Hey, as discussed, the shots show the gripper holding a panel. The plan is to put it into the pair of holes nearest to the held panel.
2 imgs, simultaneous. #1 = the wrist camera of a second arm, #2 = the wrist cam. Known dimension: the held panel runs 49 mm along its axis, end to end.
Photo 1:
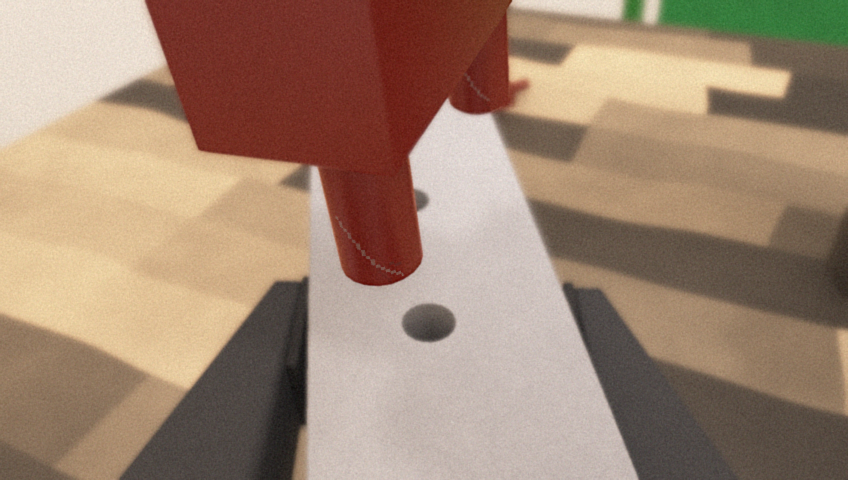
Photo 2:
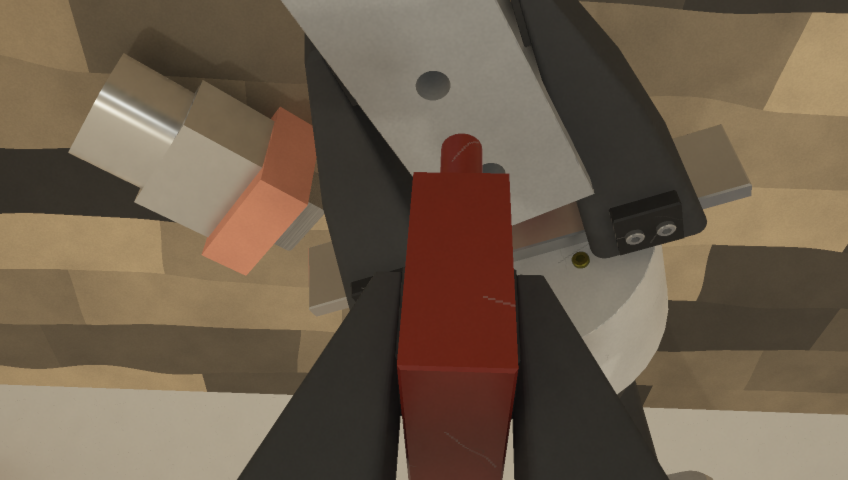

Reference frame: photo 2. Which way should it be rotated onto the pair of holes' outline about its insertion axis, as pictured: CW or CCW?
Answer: CCW
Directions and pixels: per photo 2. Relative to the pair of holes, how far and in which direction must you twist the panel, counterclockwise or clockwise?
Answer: Twist it 27° counterclockwise.
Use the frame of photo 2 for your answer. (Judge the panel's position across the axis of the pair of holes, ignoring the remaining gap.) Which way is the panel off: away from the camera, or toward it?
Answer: toward
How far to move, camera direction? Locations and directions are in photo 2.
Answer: 5.9 mm away from the camera.
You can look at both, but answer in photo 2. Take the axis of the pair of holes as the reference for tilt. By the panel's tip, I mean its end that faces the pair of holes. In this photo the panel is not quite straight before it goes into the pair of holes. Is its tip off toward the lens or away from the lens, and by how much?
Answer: Toward the lens, 2°
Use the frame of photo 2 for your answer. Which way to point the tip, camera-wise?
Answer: Away from the camera.
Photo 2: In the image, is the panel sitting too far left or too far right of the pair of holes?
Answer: Left
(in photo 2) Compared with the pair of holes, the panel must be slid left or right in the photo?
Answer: Right
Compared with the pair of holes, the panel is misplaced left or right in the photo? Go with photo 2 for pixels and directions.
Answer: Left
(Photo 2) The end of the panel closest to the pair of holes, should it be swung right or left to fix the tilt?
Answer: It should be swung left.
